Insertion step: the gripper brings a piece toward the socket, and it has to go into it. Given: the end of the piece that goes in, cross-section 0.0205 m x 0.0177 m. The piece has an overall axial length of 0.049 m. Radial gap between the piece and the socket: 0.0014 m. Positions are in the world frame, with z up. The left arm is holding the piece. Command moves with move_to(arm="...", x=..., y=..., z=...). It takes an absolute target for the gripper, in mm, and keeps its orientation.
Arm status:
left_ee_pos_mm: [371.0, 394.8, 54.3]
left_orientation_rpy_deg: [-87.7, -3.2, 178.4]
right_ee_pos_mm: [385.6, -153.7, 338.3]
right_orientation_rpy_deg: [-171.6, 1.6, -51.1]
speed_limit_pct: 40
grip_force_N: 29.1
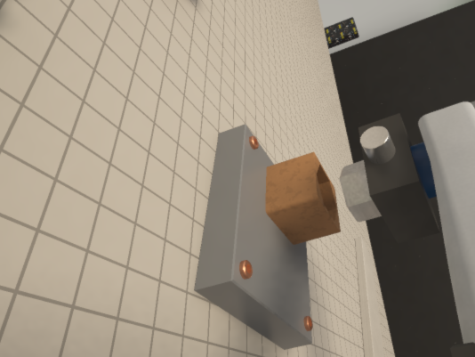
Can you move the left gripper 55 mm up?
move_to(arm="left", x=371.0, y=394.8, z=109.3)
